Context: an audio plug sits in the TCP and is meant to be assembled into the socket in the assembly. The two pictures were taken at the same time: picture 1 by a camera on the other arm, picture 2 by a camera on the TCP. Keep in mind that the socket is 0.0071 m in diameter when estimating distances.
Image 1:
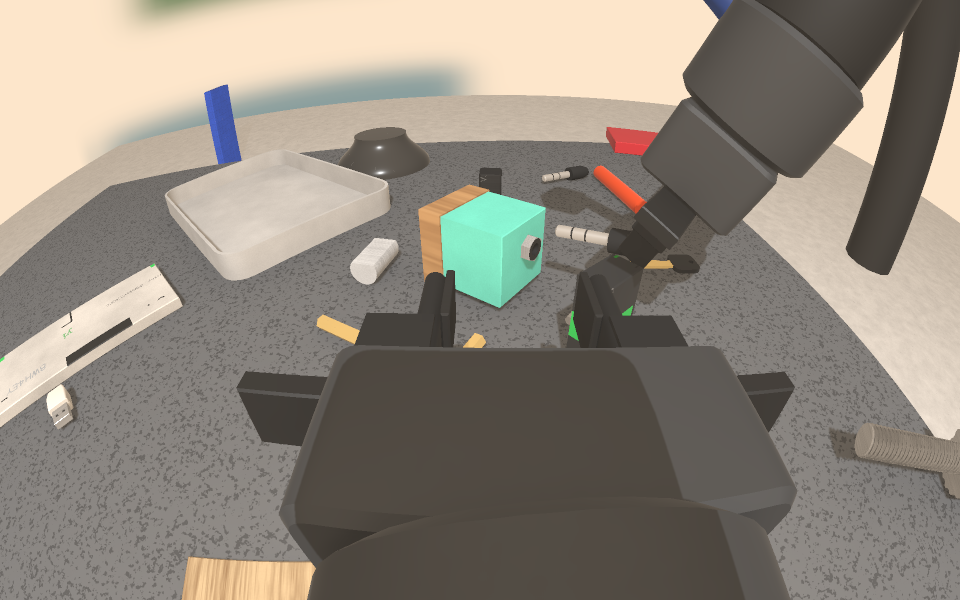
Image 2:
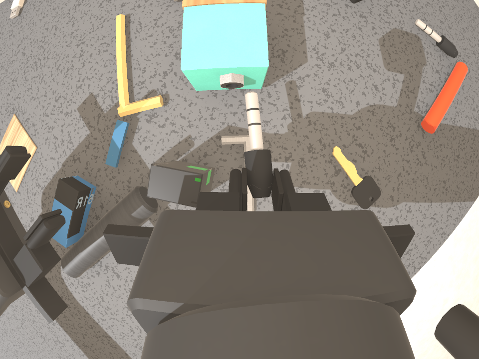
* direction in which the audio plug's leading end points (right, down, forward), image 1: [-0.85, -0.22, 0.49]
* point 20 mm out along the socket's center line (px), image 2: (232,121)
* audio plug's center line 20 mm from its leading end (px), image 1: (592,236)
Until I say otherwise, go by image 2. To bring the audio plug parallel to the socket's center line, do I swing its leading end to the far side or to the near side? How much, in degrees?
near side, 6°
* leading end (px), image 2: (251,93)
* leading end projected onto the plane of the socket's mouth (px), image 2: (250,80)
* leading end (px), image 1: (556,230)
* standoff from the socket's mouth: 6.9 mm
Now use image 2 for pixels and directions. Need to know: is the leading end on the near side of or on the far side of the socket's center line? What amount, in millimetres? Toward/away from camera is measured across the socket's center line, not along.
near side, 9.5 mm
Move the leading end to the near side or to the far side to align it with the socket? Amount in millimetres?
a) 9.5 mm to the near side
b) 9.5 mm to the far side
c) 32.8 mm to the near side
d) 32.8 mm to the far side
b
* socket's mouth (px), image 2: (232,85)
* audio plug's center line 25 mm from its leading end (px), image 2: (256,141)
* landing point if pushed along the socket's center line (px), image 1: (545,226)
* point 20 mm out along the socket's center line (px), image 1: (568,261)
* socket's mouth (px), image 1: (535,249)
